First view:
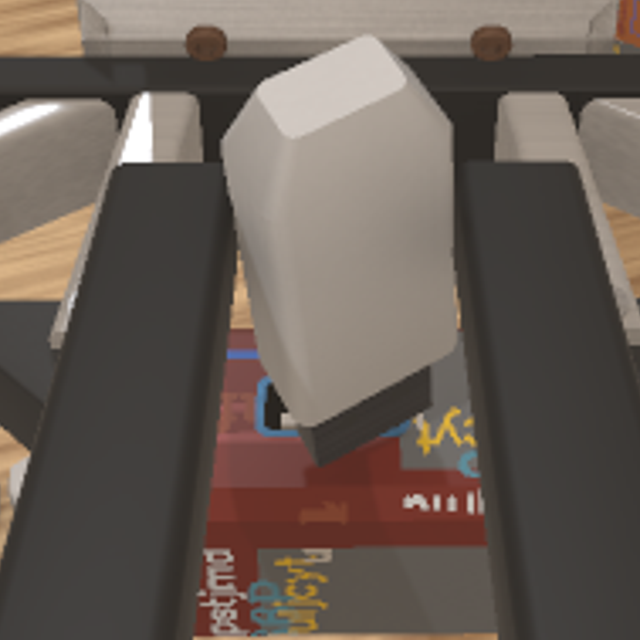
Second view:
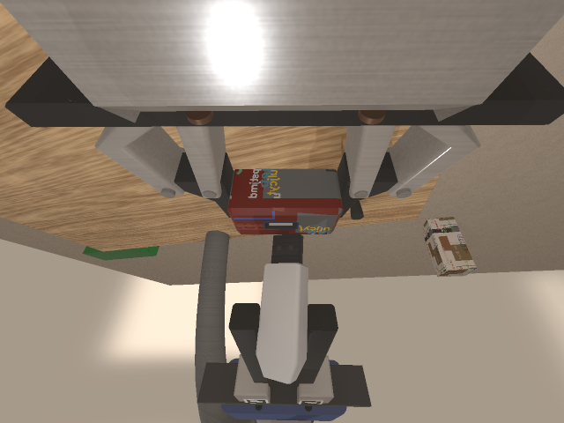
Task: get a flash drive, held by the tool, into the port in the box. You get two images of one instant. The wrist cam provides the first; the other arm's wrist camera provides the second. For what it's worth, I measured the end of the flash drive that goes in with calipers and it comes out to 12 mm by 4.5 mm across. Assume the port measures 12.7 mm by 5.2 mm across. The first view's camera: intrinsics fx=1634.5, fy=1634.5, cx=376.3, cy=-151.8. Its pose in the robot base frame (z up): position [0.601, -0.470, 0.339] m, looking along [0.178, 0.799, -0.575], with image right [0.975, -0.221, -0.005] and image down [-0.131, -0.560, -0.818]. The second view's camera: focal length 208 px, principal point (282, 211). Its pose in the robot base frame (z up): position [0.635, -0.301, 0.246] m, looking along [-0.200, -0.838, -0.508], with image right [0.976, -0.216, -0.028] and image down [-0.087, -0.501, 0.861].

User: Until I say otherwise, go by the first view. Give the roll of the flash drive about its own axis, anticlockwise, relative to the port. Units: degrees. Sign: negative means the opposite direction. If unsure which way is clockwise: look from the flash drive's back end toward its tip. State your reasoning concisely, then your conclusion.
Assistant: Across its tip, its midline runs from (307, 450) to (421, 387)
Matched to the port, that would run from (299, 421) to (430, 416)
So it's rolled about 28° anticlockwise
Final answer: 28
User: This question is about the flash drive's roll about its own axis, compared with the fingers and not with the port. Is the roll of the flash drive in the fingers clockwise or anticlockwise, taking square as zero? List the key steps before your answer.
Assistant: Across its tip, its midline runs from (307, 450) to (421, 387)
Square in the fingers, that would run from (299, 421) to (430, 416)
So it's rolled about 28° anticlockwise
Final answer: Anticlockwise
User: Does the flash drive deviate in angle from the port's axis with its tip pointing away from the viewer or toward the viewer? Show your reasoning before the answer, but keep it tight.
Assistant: Tip at (365, 418)
30 mm back along its center line: (346, 230)
If it were straight, that would be at (368, 190)
The difference has a component of 37.2 px toward the viewer
At about 9.46 px/mm, that's 37.2 / 9.46 = 3.9 mm
Its back end leans asin(3.9 / 30) = 7° that way, so its tip points away from the viewer
Final answer: Away
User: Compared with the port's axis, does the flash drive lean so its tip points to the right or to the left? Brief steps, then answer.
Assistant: Tip at (365, 418)
30 mm back along its center line: (346, 230)
If it were straight, that would be at (368, 190)
The difference has a component of 22.7 px to the left
At about 12.5 px/mm, that's 22.7 / 12.5 = 1.8 mm
Its back end leans asin(1.8 / 30) = 3° that way, so its tip points to the right
Final answer: Right
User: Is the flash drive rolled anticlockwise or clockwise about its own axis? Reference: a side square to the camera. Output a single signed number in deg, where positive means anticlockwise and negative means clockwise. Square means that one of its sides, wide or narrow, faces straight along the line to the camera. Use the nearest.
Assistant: 24
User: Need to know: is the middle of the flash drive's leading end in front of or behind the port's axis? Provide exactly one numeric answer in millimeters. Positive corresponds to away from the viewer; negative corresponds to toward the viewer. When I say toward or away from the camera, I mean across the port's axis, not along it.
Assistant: -3.5
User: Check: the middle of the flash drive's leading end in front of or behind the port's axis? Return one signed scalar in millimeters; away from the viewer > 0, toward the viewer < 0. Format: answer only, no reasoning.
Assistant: -3.5
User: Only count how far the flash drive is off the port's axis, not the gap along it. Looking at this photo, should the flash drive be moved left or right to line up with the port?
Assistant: It should be moved left.
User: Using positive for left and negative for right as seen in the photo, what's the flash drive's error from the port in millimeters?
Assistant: -3.1 mm
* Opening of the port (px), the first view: (332, 405)
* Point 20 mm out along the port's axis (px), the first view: (331, 262)
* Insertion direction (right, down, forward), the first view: [-0.01, 0.82, 0.58]
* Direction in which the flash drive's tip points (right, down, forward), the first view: [0.05, 0.73, 0.68]
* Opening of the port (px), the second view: (280, 225)
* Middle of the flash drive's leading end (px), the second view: (288, 235)
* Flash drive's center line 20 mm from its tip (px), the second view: (285, 286)
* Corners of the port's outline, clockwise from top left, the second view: (264, 222), (296, 222), (296, 228), (265, 228)
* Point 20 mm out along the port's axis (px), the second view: (280, 275)
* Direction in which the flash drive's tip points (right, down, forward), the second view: [0.07, -0.92, 0.39]
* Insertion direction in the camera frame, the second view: [0.01, -0.86, 0.51]
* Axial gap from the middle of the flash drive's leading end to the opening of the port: 2.8 mm
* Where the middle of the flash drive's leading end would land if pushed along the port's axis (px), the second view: (288, 229)
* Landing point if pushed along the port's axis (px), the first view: (364, 437)
